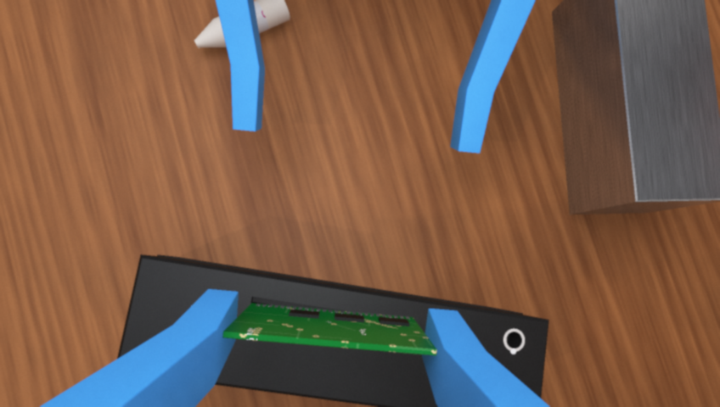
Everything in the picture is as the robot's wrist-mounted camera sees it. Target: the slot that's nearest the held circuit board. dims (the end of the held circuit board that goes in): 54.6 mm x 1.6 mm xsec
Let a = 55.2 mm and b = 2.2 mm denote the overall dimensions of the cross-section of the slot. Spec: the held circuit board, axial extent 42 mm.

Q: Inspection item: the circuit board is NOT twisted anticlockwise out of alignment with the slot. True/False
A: False
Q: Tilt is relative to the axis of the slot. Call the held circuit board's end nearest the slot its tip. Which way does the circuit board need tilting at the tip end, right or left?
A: Left
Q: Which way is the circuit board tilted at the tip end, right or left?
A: Right
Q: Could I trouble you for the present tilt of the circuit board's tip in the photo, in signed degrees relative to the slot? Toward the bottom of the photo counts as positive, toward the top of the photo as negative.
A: -6°
